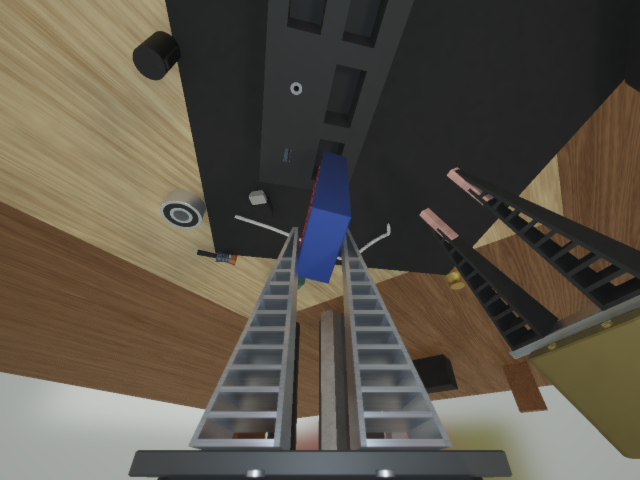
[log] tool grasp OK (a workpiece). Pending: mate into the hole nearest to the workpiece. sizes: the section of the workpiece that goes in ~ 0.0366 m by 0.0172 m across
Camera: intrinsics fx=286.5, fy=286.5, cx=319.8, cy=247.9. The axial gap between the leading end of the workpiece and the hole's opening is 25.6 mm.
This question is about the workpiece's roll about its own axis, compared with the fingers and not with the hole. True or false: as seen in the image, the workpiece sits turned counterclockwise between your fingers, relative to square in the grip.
False
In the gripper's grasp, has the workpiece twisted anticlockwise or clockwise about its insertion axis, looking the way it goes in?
Clockwise
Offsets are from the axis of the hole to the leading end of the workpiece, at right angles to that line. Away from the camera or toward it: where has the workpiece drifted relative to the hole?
Toward it
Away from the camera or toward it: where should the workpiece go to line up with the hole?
Away from it
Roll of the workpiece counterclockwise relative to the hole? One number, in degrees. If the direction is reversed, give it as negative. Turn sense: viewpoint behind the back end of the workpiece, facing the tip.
-2
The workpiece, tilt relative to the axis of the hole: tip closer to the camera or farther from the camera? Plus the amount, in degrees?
20° farther
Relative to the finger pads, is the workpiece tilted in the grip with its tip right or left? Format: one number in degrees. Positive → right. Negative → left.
+3
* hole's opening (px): (327, 162)
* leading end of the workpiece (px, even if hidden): (328, 177)
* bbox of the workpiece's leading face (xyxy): [313, 151, 345, 201]
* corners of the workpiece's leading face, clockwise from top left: (324, 151), (345, 157), (332, 201), (313, 195)
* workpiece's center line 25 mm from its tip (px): (327, 188)
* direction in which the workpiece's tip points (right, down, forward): [0.06, -0.51, 0.86]
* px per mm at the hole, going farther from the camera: 1.0
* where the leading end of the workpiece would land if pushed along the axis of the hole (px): (328, 158)
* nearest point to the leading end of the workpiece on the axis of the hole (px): (327, 181)
